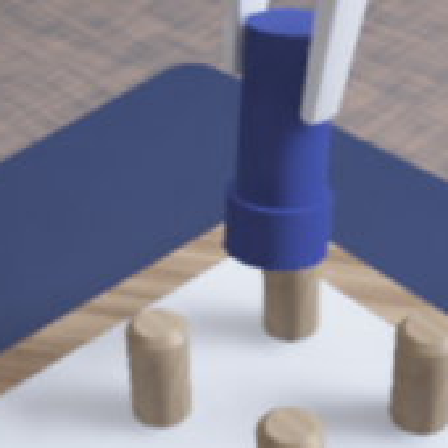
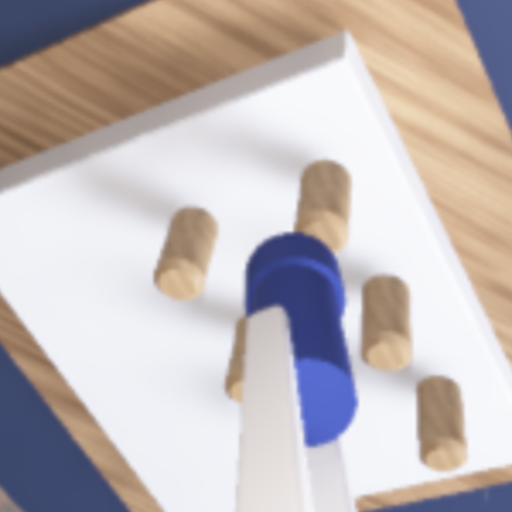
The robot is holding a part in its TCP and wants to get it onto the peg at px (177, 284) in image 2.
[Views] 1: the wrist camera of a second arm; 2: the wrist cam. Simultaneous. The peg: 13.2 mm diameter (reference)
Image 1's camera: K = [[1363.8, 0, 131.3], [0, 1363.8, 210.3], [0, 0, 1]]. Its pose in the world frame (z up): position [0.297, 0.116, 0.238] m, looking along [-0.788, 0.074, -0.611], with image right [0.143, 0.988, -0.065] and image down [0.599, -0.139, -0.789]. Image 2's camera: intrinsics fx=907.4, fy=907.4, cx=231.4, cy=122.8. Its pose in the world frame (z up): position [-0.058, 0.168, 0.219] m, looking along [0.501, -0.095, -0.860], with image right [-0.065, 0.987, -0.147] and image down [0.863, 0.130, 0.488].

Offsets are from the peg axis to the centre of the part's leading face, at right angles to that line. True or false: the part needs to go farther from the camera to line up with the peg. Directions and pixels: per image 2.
True
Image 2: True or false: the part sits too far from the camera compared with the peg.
False
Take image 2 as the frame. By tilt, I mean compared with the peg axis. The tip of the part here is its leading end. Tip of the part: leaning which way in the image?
Left
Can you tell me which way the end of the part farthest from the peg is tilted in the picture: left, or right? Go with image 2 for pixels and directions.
Right
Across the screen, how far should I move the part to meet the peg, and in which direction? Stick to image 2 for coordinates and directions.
26.3 mm to the left
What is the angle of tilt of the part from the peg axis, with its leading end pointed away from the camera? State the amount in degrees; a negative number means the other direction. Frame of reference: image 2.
+13
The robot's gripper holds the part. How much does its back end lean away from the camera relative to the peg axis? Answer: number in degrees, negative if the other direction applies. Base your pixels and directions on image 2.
-13
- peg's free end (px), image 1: [156, 322]
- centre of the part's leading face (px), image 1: [275, 248]
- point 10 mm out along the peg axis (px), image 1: [153, 286]
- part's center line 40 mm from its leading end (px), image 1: [288, 69]
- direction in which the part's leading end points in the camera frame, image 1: [-0.02, 0.91, 0.42]
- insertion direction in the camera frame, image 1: [0.07, 0.79, 0.61]
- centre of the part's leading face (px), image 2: [292, 275]
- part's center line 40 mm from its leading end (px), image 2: [302, 372]
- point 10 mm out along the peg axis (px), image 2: [168, 311]
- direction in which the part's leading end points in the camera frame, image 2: [0.01, -0.31, 0.95]
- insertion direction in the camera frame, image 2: [0.15, -0.49, 0.86]
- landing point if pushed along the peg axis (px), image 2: [294, 261]
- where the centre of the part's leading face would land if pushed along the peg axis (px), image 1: [275, 266]
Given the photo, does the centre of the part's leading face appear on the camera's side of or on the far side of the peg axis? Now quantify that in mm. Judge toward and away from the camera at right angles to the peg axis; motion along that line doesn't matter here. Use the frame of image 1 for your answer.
far side, 16.8 mm
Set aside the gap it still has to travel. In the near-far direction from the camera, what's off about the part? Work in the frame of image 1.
It's too far from the camera.
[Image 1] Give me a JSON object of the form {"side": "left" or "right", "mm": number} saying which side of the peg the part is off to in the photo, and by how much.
{"side": "right", "mm": 25.4}
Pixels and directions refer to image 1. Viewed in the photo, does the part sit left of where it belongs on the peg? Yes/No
No
